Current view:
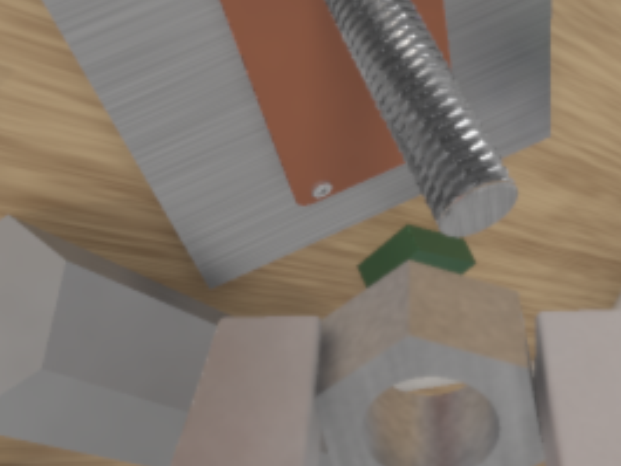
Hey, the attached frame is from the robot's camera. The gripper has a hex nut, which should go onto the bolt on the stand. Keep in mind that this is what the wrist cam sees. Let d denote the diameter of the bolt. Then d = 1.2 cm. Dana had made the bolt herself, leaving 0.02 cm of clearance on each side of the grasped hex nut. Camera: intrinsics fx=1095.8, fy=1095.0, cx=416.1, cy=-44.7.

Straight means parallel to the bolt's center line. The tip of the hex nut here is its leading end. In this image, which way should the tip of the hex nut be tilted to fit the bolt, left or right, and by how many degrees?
Left, 15.0 degrees

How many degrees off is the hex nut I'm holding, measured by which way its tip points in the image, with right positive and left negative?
15.0°

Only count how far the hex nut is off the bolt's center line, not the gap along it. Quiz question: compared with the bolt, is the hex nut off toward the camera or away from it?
Toward it

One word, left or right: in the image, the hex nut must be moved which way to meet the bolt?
right

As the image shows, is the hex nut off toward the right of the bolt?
No

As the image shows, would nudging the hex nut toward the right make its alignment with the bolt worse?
No

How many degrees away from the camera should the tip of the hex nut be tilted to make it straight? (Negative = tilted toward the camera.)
-30.4°

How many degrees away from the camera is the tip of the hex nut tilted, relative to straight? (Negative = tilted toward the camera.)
30.4°
